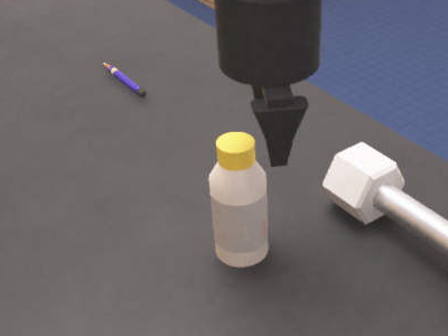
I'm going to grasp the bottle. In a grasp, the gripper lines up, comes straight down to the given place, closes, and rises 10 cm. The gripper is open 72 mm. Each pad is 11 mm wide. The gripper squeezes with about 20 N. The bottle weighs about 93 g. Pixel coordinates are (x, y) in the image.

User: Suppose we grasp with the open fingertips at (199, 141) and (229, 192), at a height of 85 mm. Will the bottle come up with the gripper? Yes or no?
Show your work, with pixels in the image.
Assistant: Way in: clear.
The fingers overlap it by 20 mm from their tips.
They meet a corner or a slope.
That's too steep for friction to hold.
Answer: No
